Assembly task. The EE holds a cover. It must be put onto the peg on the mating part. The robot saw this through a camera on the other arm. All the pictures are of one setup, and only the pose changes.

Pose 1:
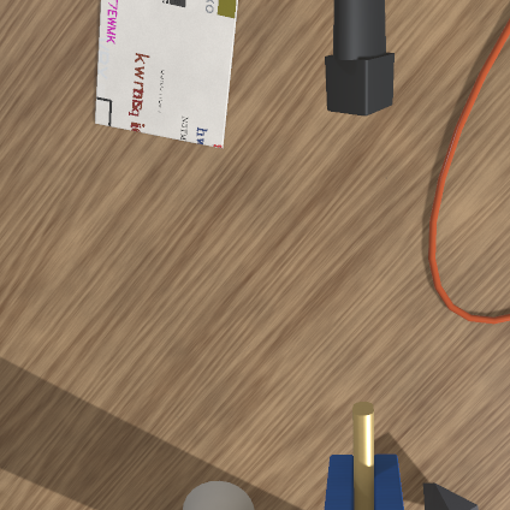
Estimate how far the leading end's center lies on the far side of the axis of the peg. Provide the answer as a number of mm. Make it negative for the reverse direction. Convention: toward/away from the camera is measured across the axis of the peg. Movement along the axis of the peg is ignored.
+4.3

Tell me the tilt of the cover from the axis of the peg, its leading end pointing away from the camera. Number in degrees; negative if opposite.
+20

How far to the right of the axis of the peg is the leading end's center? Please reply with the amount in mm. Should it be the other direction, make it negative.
+0.1

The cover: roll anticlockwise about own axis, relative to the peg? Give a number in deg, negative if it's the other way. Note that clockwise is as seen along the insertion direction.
-29

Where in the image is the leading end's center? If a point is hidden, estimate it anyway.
(360, 108)

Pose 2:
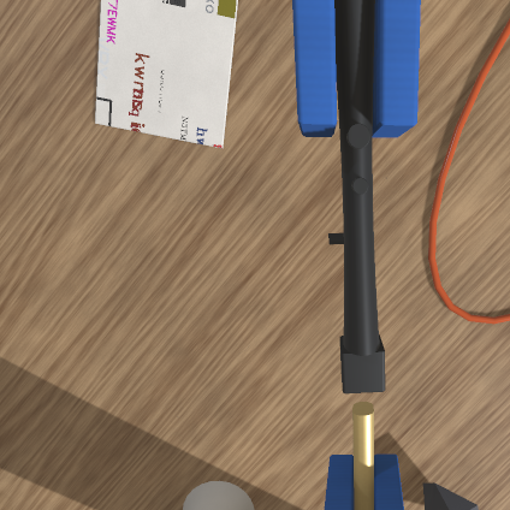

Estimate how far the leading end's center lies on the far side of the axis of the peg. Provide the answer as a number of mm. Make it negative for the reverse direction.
-4.6

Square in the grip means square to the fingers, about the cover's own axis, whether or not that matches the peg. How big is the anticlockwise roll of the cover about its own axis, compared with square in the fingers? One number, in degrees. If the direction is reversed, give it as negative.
-1

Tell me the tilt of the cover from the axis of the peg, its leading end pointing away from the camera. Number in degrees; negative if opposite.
+1

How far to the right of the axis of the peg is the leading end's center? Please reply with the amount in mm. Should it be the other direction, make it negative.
-0.1

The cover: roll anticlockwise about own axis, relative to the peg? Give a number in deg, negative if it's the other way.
+4

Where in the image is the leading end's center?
(362, 382)

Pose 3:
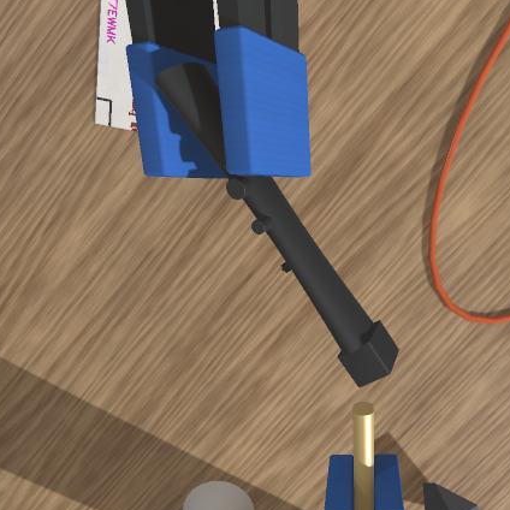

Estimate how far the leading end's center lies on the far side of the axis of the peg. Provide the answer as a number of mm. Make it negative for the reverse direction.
+3.3

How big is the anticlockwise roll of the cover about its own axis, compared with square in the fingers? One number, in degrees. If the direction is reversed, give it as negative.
+12

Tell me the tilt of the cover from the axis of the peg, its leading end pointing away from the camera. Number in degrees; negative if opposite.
+2

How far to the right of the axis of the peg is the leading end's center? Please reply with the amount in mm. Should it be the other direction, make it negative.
+4.0

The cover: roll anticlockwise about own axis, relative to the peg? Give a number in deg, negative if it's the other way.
-17

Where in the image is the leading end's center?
(379, 368)

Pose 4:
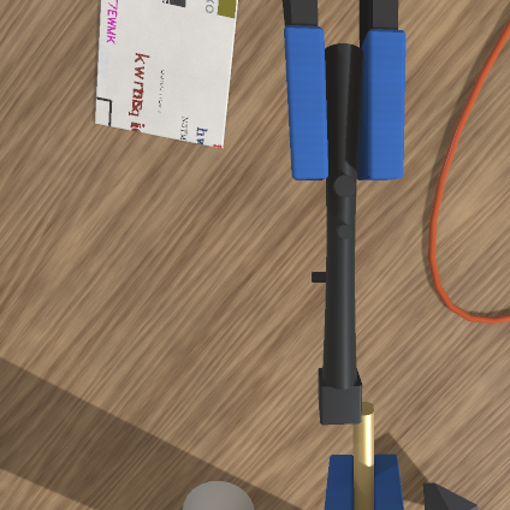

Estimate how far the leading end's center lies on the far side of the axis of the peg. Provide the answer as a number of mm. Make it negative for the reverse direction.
-3.1

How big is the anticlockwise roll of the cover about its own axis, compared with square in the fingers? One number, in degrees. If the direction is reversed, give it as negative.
0

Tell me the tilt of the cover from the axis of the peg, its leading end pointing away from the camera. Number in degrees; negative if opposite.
-1

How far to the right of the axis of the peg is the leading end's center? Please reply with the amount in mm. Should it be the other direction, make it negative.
-5.7

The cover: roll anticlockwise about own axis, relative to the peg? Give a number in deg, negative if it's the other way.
+7

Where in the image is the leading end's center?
(339, 413)

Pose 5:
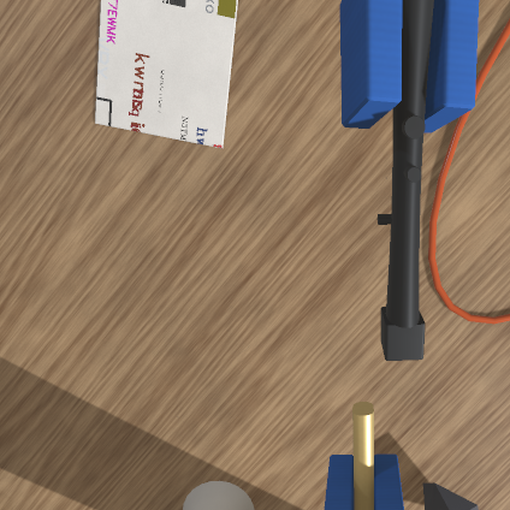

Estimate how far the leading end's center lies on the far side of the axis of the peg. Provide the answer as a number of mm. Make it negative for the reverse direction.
+8.2

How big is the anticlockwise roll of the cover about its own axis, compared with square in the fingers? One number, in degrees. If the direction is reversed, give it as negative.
-11

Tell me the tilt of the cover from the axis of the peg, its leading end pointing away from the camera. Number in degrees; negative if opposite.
+7

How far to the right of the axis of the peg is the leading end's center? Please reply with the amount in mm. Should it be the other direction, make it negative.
+9.2

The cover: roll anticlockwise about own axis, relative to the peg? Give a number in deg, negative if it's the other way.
+3

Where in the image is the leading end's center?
(401, 350)

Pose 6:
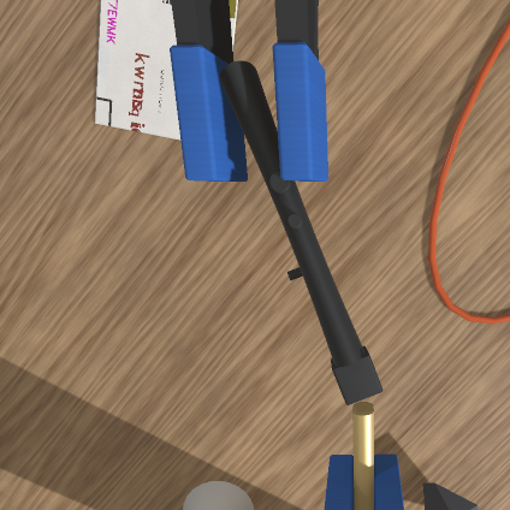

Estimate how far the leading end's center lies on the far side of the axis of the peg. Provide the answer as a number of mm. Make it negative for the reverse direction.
+1.9

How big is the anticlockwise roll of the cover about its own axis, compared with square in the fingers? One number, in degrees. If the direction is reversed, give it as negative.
+11

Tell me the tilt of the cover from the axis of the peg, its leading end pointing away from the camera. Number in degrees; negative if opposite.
-5

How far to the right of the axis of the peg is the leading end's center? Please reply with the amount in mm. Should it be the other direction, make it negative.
0.0

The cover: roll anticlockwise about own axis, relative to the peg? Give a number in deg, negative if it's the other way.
+6

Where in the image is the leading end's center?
(362, 391)

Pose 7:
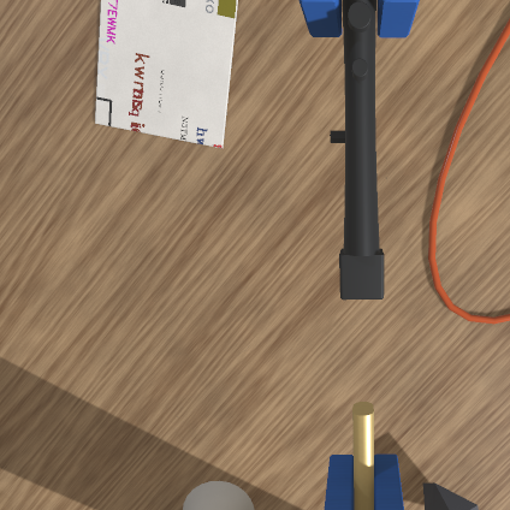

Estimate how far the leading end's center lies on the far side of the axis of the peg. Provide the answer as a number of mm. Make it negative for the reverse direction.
0.0

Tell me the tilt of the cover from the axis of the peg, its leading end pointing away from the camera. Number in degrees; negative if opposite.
0

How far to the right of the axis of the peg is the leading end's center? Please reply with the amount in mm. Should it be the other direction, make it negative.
0.0

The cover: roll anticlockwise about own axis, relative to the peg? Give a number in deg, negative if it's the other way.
0

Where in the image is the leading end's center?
(362, 294)

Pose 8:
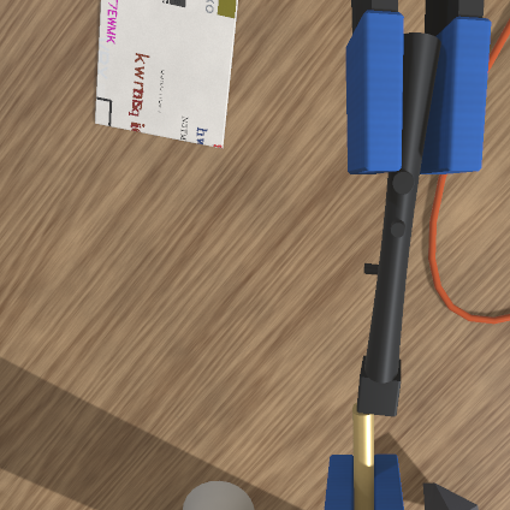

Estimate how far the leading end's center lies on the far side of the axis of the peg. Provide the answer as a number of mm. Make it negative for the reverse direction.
-0.8

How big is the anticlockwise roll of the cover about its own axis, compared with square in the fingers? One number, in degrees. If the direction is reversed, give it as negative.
-14

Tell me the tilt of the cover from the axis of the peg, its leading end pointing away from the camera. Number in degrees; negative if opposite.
+5

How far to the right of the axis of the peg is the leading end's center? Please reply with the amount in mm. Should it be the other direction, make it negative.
+3.4

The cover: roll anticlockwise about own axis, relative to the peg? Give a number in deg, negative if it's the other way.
-4

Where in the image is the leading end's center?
(377, 402)
